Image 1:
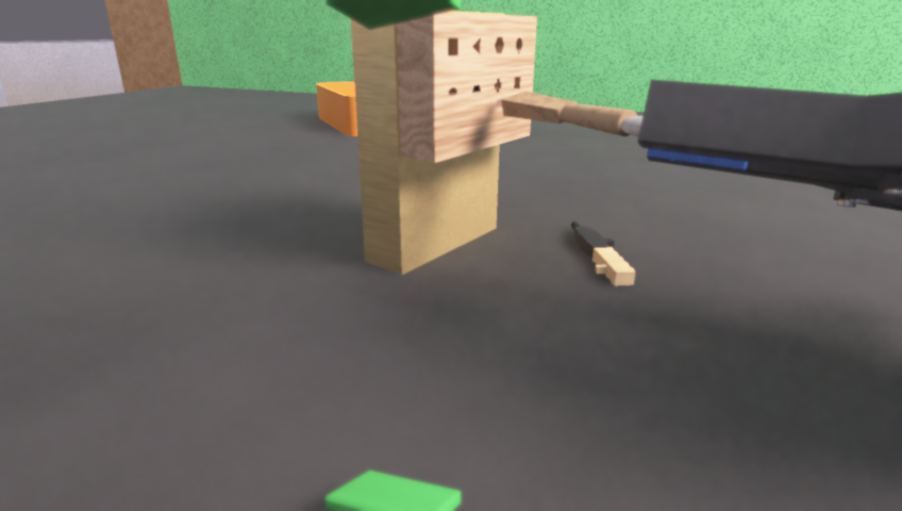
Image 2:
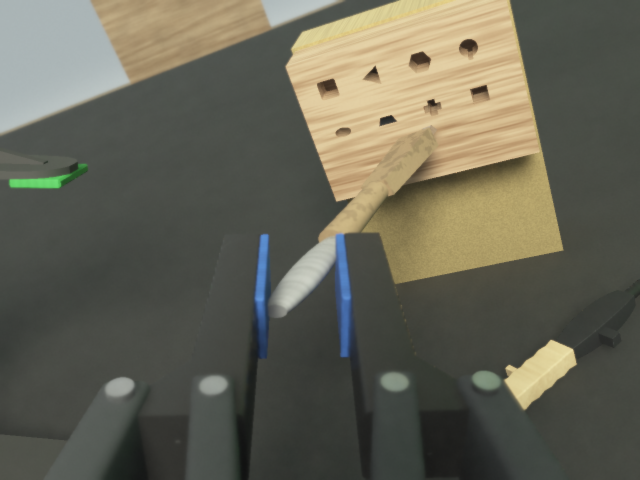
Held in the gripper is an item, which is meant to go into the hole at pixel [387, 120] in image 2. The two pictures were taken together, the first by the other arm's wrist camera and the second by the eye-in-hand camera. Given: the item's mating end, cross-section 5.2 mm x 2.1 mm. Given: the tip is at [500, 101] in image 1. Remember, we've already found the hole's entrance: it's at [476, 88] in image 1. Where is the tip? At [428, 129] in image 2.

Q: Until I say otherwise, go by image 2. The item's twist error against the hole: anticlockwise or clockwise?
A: The twist error is anticlockwise.

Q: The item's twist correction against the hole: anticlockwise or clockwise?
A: The twist correction is clockwise.

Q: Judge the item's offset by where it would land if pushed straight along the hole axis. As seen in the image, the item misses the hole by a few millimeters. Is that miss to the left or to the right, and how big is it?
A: To the right, 13 mm

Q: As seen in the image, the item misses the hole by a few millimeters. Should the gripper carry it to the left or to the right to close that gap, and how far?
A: To the left, 13 mm

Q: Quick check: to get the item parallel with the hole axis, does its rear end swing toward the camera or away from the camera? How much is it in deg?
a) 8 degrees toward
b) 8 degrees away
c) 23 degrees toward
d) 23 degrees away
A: a

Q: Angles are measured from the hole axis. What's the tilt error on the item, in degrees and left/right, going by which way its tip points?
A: 19° right

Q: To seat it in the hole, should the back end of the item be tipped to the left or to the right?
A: right

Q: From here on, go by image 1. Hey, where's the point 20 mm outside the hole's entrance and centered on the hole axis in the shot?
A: [523, 92]

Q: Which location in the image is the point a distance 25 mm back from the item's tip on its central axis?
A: [542, 108]

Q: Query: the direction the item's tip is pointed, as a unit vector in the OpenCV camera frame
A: [-0.54, -0.32, 0.78]

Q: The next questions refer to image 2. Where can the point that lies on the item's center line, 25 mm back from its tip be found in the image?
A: [396, 168]

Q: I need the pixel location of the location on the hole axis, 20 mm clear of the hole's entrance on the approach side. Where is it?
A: [382, 145]

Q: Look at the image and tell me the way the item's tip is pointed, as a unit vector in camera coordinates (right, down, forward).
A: [0.48, -0.55, 0.68]

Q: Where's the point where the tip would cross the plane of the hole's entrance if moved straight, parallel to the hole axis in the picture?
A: [429, 125]

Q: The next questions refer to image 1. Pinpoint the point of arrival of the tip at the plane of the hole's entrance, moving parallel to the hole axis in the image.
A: [493, 100]

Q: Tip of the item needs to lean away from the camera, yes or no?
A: No

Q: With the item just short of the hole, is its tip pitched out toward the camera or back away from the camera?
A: Back away from the camera
